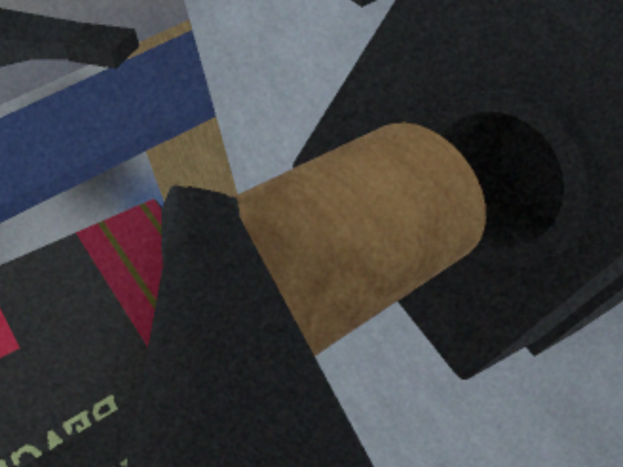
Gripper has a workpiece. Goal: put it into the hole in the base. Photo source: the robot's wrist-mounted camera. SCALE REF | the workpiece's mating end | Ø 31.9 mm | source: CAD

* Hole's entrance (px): [491, 179]
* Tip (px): [416, 192]
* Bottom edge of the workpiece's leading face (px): [450, 260]
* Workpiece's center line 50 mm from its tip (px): [238, 292]
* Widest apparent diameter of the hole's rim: 143 px
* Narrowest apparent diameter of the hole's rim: 126 px
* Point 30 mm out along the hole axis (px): [417, 199]
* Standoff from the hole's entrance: 32.3 mm
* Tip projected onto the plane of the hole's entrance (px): [497, 171]
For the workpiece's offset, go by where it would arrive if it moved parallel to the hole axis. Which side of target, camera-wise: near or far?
Near.
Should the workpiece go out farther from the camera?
Yes
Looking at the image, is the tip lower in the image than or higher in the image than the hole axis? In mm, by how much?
Higher, 1.5 mm
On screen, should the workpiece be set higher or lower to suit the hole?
lower
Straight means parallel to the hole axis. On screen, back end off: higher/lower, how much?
Lower, 11°
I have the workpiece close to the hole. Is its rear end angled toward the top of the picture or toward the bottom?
Bottom
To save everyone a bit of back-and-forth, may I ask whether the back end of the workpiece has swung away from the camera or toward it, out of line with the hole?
Away
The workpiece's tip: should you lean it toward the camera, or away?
away
